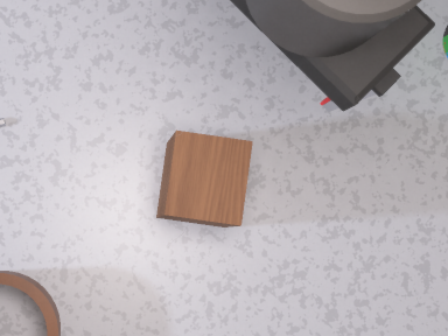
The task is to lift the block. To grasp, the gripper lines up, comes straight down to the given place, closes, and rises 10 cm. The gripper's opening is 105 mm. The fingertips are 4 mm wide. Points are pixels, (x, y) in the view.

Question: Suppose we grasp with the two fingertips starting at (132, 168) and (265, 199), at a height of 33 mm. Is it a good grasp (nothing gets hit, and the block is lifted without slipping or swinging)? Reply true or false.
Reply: true
